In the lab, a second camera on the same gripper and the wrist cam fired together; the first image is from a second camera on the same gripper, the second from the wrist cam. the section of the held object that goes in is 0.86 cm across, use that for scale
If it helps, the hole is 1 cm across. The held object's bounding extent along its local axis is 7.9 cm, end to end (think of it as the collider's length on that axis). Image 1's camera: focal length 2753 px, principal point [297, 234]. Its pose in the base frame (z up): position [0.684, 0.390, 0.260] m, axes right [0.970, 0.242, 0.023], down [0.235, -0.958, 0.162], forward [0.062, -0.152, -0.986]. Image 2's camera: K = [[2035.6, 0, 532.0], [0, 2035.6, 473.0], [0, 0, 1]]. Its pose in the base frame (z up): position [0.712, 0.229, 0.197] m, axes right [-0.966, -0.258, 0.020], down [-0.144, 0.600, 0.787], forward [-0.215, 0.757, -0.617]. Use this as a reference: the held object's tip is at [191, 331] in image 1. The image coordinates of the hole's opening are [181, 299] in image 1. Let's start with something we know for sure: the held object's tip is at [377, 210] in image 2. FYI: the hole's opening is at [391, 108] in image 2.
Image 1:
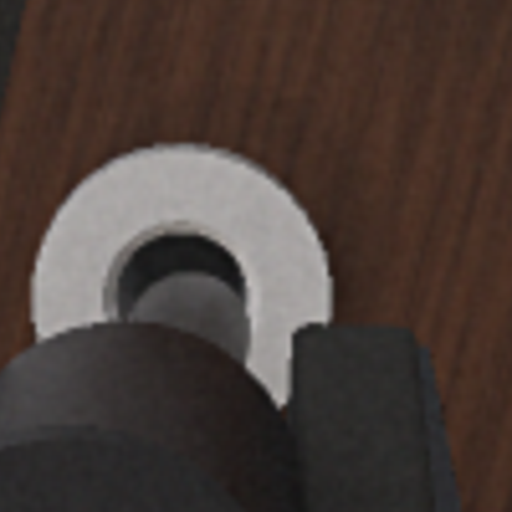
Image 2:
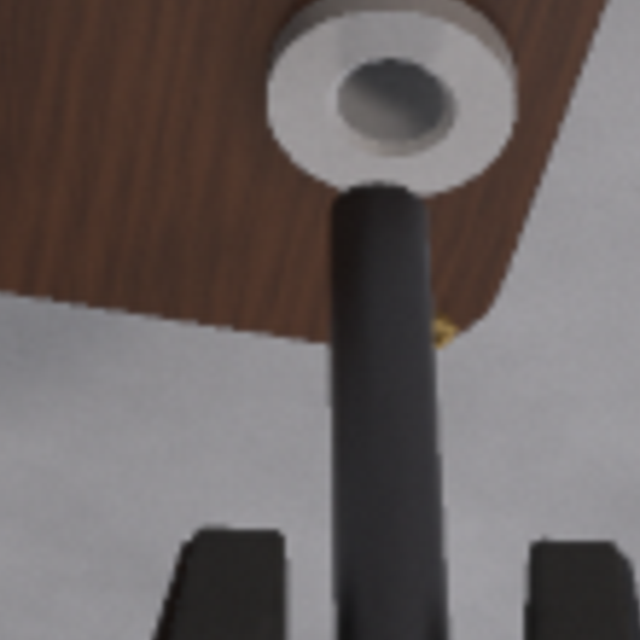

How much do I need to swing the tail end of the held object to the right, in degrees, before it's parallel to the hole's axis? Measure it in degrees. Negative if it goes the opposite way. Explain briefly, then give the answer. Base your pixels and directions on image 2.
Leading end at [377, 210]
30 mm back along its center line: [387, 491]
If it were straight, that would be at [367, 484]
The difference has a component of 20.3 px to the right
At about 12.93 px/mm, that's 20.3 / 12.93 = 1.6 mm
Its tail end leans asin(1.6 / 30) = 3° that way, so its leading end points to the left
Answer: -3
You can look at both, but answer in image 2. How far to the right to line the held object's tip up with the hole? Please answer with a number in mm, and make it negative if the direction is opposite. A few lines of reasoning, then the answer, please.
Leading end at [377, 210], hole at [391, 108]
Gap along the axis ≈ 12.8 mm
Pushed straight in, it lands at [381, 109]
Its miss has a component of 9.9 px to the left
Scale that way ≈ 11.1 px/mm
Offset = 9.9 / 11.1 = 0.9 mm
Answer: 0.9
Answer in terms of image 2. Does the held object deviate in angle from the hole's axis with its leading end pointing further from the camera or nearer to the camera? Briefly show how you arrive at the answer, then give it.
Leading end at [377, 210]
30 mm back along its center line: [387, 491]
If it were straight, that would be at [367, 484]
The difference has a component of 6.8 px further from the camera
At about 7.88 px/mm, that's 6.8 / 7.88 = 0.9 mm
Its tail end leans asin(0.9 / 30) = 2° that way, so its leading end points nearer to the camera
Answer: nearer
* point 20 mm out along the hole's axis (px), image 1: [176, 353]
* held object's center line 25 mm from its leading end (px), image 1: [164, 398]
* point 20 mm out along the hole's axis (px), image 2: [385, 269]
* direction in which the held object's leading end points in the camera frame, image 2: [-0.07, -0.81, 0.59]
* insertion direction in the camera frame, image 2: [-0.02, -0.79, 0.62]
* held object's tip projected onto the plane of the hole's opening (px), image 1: [193, 297]
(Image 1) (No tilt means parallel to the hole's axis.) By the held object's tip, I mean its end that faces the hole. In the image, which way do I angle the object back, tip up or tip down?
Tip up
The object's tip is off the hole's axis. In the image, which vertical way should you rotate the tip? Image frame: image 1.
Up
